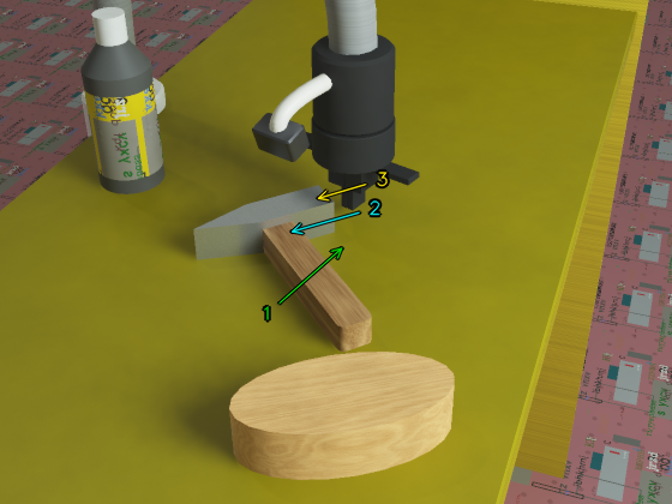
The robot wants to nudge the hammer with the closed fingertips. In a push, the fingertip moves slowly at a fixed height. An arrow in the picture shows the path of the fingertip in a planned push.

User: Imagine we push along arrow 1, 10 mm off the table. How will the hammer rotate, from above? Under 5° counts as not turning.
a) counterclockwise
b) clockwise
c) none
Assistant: a
